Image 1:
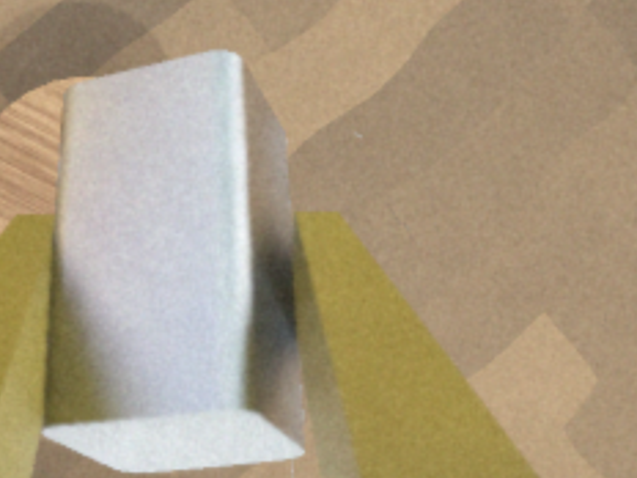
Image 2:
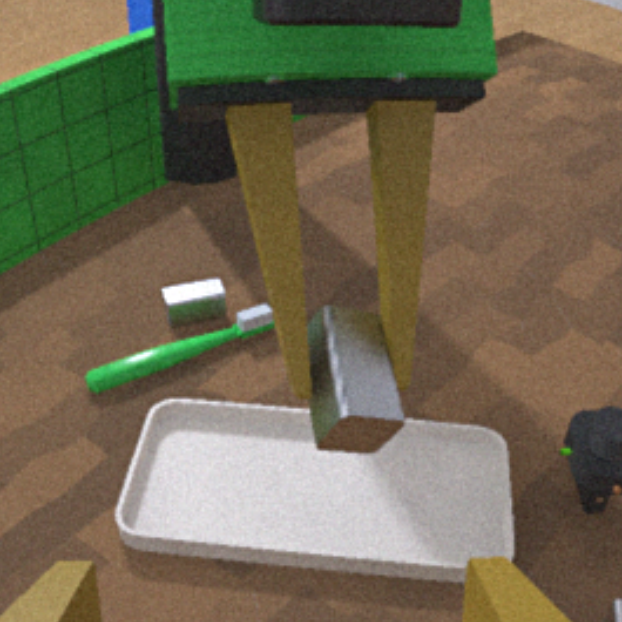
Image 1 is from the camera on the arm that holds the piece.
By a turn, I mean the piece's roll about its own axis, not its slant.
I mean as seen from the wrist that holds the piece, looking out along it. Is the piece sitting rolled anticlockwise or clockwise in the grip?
Anticlockwise

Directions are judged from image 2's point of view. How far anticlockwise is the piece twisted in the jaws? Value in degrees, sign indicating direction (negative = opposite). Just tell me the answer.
-21
